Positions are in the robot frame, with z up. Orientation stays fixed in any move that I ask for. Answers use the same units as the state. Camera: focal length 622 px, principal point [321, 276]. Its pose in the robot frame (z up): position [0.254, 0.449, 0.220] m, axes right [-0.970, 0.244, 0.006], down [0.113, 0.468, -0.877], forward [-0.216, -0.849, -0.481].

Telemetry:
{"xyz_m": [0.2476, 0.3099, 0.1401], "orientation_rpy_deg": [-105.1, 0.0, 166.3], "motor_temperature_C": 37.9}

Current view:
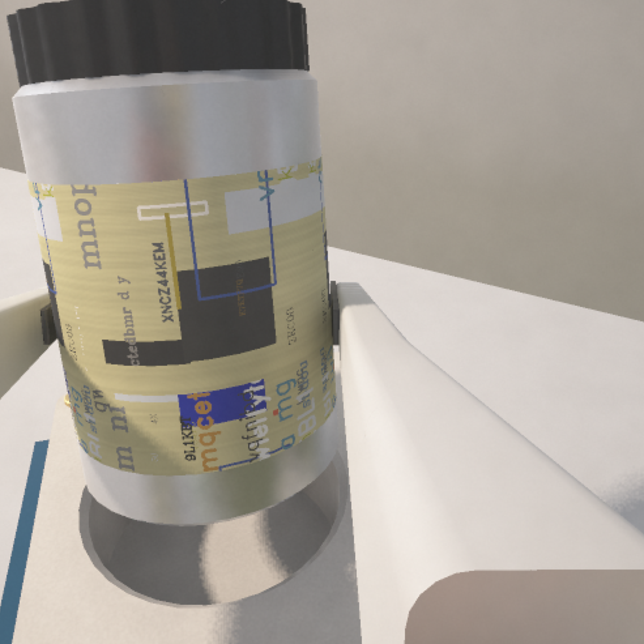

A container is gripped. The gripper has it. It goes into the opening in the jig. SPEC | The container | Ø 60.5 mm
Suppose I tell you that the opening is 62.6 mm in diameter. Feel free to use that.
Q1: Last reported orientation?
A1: [-105.1, 0.0, 166.3]
